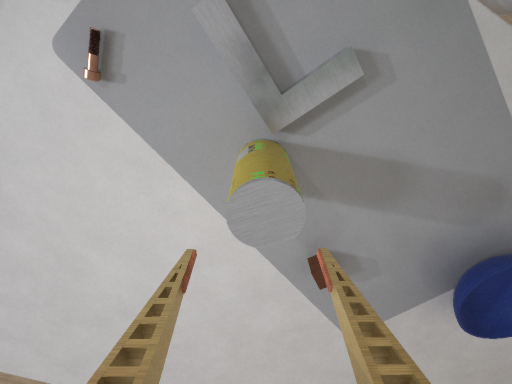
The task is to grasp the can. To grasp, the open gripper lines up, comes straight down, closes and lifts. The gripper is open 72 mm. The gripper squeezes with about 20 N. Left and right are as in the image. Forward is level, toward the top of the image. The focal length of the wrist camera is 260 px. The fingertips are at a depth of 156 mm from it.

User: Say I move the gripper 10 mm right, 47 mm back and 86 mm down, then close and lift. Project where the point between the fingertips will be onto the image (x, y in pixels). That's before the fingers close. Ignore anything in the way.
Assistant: [266, 231]

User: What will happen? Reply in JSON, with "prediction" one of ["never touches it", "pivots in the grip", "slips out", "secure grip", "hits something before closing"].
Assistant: {"prediction": "slips out"}

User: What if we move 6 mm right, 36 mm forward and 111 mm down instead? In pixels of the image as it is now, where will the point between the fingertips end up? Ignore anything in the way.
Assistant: [262, 142]

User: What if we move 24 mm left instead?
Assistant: [216, 251]
